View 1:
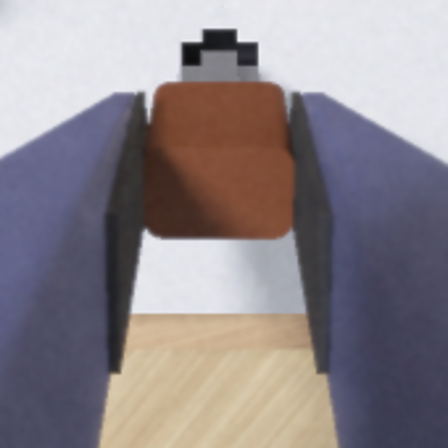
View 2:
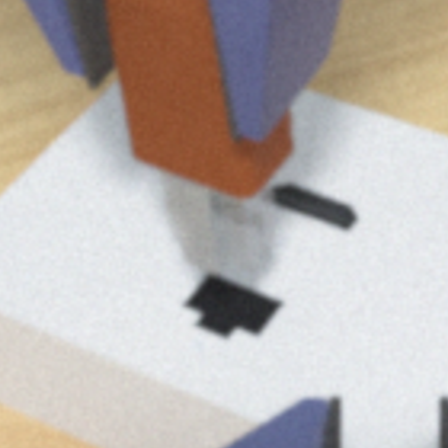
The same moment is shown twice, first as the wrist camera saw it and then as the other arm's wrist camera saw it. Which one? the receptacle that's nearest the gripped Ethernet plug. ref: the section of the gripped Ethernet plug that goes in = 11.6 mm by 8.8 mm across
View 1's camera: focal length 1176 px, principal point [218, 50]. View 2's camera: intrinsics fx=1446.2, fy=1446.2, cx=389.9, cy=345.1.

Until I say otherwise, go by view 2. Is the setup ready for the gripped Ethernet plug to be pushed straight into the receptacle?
Yes. It's lined up and straight, so slide it straight in.
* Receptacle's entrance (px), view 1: [219, 64]
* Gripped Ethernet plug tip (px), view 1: [219, 87]
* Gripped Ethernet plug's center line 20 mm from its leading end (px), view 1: [218, 134]
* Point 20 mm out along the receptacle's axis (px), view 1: [219, 105]
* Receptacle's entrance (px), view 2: [233, 304]
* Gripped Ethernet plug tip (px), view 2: [224, 242]
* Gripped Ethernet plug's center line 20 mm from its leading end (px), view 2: [209, 121]
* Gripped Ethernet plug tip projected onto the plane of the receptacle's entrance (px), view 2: [232, 304]
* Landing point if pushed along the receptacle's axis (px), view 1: [219, 63]
